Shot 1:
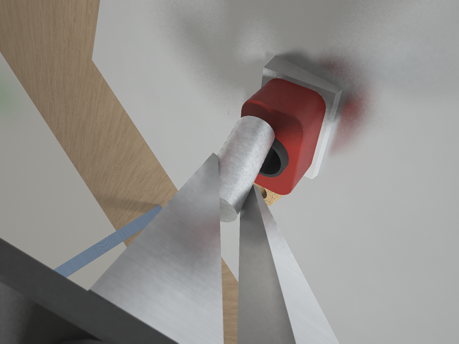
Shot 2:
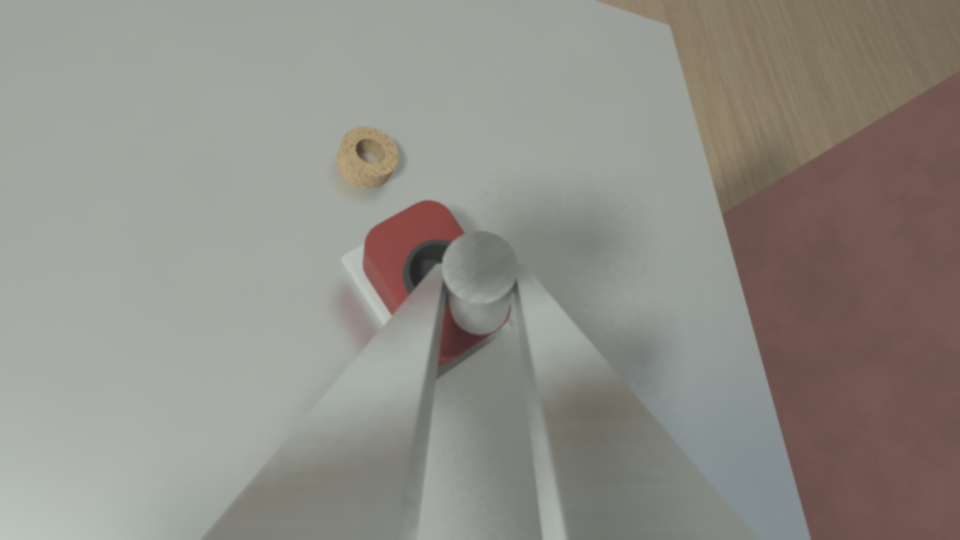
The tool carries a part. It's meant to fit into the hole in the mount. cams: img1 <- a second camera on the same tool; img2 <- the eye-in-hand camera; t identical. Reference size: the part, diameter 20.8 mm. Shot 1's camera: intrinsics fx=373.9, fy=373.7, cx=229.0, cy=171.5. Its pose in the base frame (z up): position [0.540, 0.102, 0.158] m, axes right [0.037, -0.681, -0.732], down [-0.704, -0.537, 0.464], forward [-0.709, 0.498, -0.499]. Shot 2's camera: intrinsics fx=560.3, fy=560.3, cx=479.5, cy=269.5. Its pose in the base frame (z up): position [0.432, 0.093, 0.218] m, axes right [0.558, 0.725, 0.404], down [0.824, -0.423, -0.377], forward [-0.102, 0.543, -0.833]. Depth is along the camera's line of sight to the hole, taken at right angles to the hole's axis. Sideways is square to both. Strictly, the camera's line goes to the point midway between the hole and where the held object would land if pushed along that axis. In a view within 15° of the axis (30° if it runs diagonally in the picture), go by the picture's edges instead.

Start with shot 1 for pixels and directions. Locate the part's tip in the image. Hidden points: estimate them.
(254, 131)
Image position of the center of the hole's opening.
(263, 158)
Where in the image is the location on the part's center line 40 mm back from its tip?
(222, 192)
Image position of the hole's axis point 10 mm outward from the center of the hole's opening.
(253, 169)
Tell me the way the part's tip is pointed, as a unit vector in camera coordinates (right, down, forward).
[0.39, -0.73, 0.56]
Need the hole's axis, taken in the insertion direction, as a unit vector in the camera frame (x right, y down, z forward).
[0.55, -0.58, 0.60]
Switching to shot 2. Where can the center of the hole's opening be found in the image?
(438, 271)
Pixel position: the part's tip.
(480, 305)
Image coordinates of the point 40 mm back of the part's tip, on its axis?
(480, 274)
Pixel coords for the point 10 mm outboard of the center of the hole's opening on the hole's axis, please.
(442, 263)
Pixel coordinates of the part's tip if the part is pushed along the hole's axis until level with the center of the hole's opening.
(477, 307)
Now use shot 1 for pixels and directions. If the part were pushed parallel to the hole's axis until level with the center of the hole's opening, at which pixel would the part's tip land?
(259, 127)
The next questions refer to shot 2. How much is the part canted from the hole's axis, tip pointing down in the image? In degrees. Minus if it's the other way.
0
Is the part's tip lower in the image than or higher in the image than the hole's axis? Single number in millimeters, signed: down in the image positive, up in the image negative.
+12.8
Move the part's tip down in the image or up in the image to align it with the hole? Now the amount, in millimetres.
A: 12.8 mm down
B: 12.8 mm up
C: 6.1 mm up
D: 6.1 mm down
B
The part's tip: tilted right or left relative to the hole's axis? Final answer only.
Right
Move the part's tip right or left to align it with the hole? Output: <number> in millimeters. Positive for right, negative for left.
-14.7
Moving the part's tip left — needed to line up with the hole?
Yes
